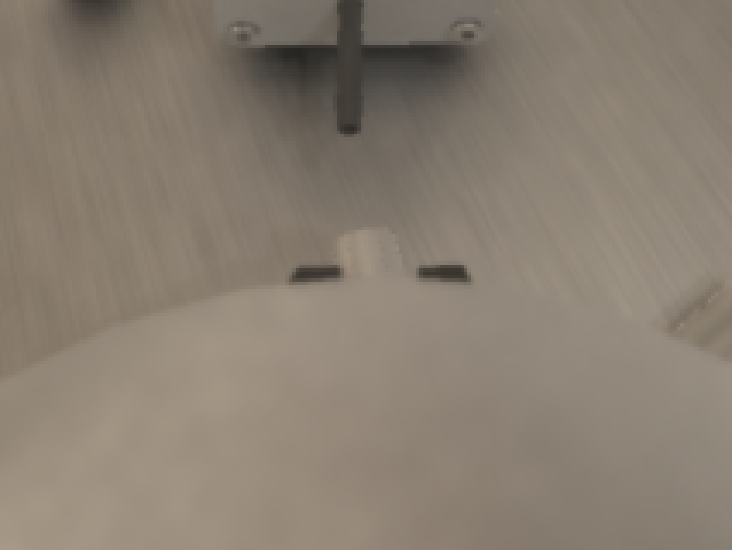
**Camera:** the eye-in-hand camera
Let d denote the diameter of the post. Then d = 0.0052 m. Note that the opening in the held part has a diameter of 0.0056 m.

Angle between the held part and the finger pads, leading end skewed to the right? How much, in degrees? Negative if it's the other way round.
-10
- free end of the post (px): (348, 129)
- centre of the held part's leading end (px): (363, 242)
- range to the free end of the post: 18.4 cm
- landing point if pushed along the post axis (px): (363, 130)
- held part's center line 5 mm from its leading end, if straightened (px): (363, 271)
